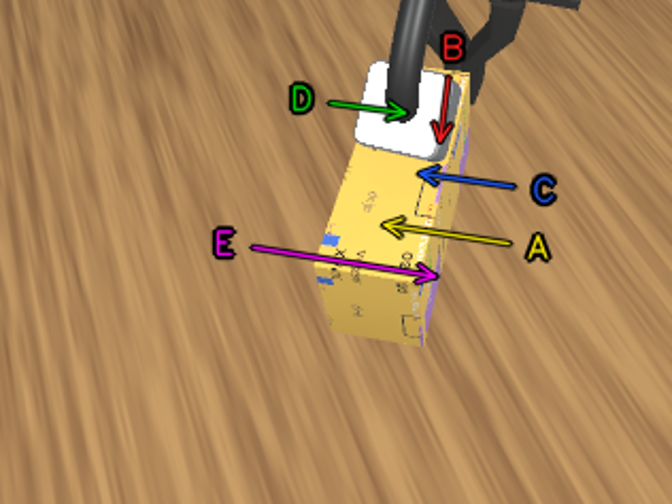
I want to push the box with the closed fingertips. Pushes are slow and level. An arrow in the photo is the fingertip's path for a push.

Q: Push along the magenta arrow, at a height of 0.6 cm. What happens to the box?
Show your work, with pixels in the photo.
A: The push goes from [252, 247] to [434, 276].
In the photo, it goes mostly right.
The center of mass is at [403, 198]. Projected to the push's height, it's at [405, 225].
The push's line passes below the center of mass.
Pushing right, below the center of mass, turns it counterclockwise.
Answer: It slides, and turns counterclockwise by about 55° (seen from above).
